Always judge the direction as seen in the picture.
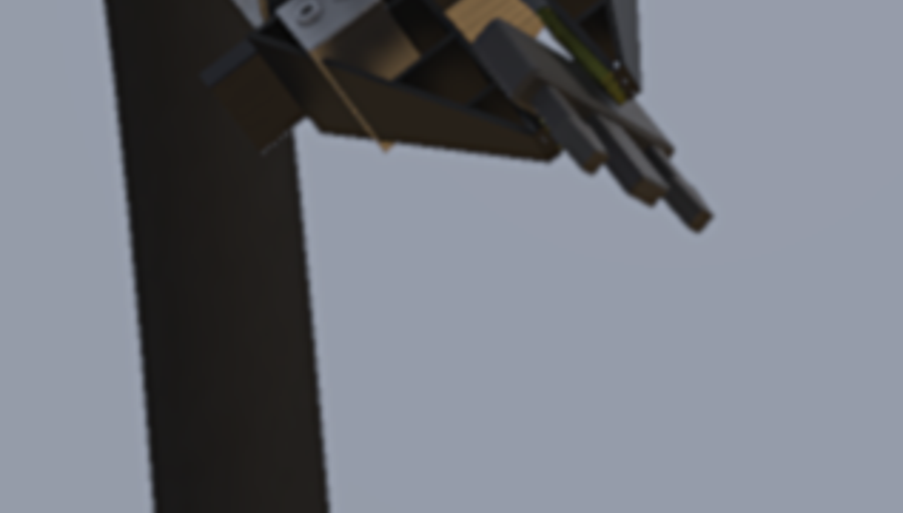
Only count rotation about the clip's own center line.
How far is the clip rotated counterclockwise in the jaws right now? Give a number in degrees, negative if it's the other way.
20
